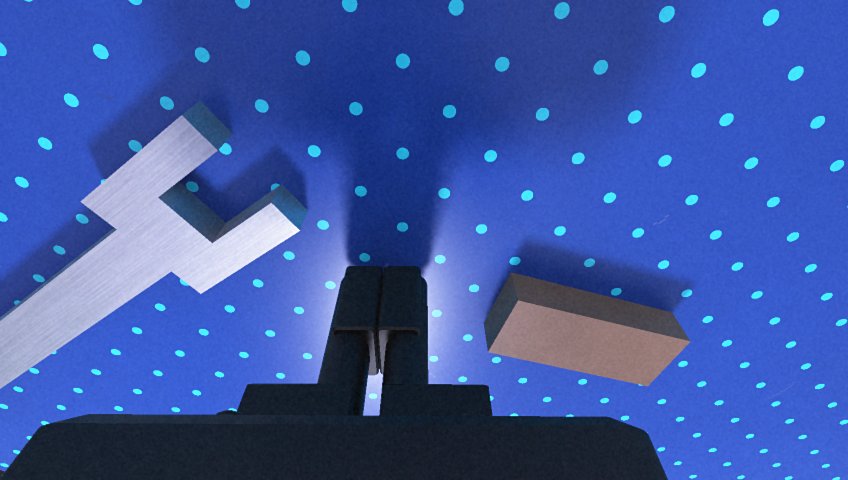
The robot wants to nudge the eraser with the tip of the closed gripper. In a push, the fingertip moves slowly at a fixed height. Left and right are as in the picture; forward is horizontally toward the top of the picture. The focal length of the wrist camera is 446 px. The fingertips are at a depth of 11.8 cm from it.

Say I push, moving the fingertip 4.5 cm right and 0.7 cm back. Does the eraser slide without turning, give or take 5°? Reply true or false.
false
